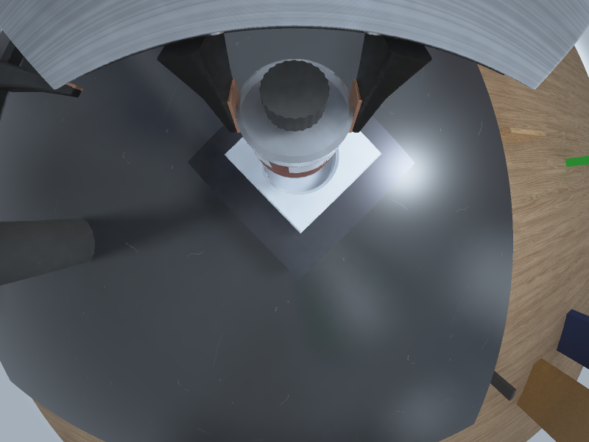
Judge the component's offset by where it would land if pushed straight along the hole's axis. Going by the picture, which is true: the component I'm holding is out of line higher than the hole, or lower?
higher
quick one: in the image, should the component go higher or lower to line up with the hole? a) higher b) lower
b
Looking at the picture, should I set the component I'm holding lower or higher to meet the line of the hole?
lower
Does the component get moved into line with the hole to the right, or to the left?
right
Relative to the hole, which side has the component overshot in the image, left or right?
Left
